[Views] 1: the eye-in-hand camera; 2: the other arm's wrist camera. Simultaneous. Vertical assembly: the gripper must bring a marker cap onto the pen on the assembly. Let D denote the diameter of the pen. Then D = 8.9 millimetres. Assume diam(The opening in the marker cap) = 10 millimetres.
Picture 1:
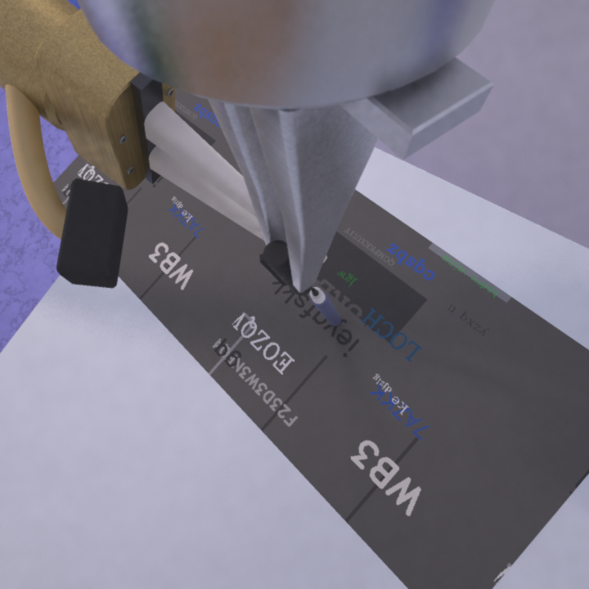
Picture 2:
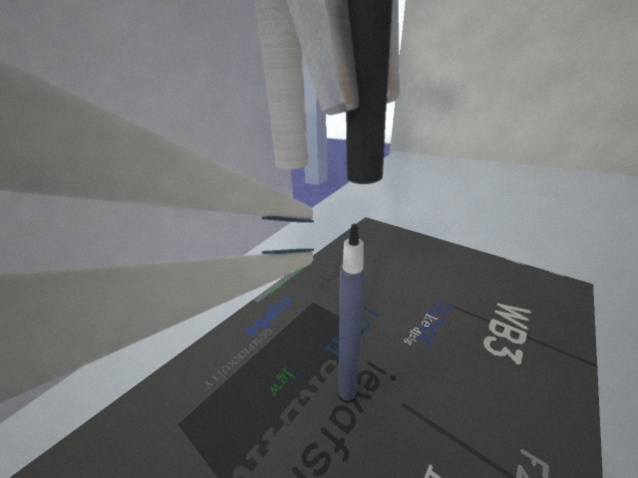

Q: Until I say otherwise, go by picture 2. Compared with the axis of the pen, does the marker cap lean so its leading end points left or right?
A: Right
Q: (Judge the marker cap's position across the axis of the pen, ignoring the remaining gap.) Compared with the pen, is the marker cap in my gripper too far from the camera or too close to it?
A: It's too close to the camera.
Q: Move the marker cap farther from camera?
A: Yes
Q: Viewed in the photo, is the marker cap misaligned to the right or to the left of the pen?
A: Right
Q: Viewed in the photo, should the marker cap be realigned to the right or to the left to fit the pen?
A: Left
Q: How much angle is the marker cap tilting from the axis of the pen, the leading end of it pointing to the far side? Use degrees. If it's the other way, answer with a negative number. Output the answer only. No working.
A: 3
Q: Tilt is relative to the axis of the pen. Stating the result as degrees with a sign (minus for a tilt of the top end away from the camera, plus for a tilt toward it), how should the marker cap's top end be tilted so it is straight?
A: -3°
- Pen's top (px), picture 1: [313, 289]
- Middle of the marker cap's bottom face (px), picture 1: [302, 285]
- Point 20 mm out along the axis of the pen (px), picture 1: [307, 281]
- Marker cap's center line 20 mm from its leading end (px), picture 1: [292, 273]
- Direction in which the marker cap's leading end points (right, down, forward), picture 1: [0.26, 0.28, 0.92]
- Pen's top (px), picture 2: [354, 225]
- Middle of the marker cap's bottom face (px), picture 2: [364, 177]
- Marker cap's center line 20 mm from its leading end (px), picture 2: [365, 116]
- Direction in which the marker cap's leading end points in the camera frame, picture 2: [0.09, 0.82, 0.56]
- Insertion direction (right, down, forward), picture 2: [0.04, 0.85, 0.53]
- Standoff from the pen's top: 20.5 mm
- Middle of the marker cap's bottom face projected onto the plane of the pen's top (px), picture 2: [361, 228]
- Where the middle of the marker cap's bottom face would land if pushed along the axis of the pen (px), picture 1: [308, 293]
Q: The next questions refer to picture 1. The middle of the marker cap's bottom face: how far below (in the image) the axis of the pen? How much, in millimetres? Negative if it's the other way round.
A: 2.2
